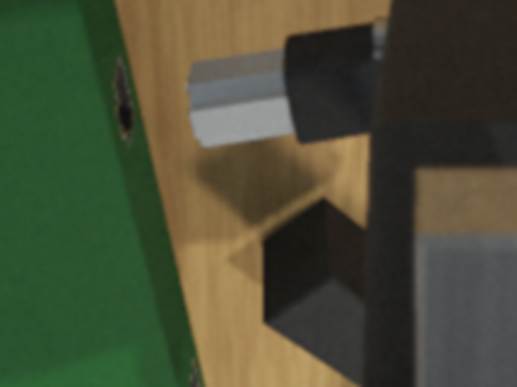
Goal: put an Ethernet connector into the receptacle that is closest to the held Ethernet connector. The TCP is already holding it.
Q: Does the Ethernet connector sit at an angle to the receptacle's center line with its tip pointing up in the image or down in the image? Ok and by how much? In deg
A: 1° down

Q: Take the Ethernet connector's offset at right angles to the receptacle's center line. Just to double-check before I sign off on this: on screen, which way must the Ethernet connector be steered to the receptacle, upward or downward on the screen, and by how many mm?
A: Upward, 2.1 mm

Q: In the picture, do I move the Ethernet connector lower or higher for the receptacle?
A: Move it higher in the picture.

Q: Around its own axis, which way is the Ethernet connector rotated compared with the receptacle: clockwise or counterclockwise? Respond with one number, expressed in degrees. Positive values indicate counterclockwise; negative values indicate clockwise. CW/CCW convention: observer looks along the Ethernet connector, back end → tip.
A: -5

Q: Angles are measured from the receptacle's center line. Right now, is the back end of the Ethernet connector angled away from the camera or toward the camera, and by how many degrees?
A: Toward the camera, 5 degrees
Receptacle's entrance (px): (124, 100)
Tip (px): (196, 104)
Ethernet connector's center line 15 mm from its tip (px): (291, 89)
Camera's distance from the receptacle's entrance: 16.1 cm
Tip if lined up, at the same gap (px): (197, 90)
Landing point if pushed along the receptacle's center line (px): (121, 114)
